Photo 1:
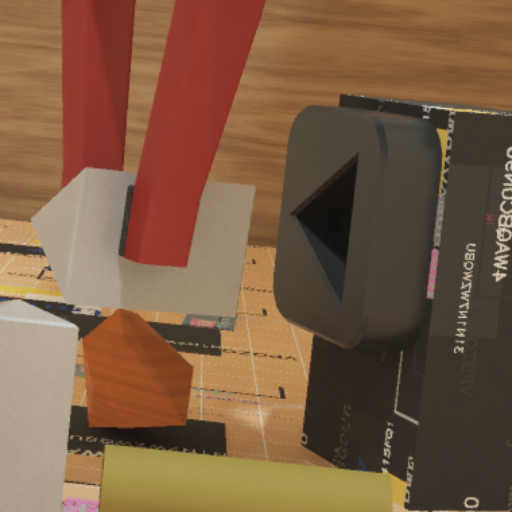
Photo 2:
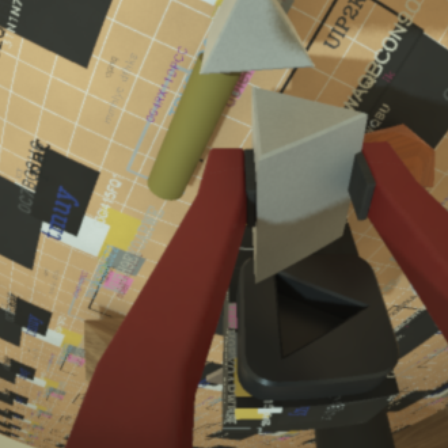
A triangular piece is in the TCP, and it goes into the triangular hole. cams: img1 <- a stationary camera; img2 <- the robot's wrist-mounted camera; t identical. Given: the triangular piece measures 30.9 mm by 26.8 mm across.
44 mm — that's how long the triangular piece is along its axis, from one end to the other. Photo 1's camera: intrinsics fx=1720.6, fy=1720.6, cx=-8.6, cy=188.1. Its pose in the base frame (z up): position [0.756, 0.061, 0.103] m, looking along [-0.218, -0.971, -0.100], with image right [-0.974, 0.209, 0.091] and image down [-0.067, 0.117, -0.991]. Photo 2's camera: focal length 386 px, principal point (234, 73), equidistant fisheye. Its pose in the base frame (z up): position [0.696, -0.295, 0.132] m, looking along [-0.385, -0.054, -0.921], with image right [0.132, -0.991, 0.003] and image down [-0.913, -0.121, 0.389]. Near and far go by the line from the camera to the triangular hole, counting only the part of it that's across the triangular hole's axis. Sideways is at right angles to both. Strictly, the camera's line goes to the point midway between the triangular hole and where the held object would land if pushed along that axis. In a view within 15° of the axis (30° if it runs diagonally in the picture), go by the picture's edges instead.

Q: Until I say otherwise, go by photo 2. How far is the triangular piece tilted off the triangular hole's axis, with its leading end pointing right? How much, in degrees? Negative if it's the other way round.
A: 5

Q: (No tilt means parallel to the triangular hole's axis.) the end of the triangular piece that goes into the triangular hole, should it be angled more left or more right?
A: left

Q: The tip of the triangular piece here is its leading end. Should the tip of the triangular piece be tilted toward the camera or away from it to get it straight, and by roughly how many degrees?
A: Toward the camera, 5°

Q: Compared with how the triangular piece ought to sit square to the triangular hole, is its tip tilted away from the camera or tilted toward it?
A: Away from the camera

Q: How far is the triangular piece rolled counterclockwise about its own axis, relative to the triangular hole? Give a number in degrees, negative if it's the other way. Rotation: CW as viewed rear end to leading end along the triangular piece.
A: 0

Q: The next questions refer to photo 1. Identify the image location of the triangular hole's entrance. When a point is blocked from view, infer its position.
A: (328, 226)

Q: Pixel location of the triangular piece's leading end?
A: (228, 245)

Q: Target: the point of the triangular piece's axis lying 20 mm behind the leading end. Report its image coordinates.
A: (153, 238)

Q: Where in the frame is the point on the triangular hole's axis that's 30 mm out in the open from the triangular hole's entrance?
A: (216, 220)

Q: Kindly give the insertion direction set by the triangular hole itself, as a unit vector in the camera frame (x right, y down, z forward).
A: [0.96, 0.06, 0.27]

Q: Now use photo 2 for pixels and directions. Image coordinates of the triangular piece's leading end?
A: (283, 241)

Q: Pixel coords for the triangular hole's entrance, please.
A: (309, 309)

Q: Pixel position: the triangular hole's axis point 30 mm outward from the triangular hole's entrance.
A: (330, 256)

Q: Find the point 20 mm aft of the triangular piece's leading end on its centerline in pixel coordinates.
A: (287, 193)

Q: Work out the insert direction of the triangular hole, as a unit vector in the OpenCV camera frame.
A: [-0.08, 0.92, 0.39]

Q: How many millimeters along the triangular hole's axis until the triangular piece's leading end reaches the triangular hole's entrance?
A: 32 mm

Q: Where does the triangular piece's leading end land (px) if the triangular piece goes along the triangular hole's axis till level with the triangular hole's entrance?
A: (268, 300)

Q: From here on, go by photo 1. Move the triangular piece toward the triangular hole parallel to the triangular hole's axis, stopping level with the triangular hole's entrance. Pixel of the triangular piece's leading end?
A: (352, 252)
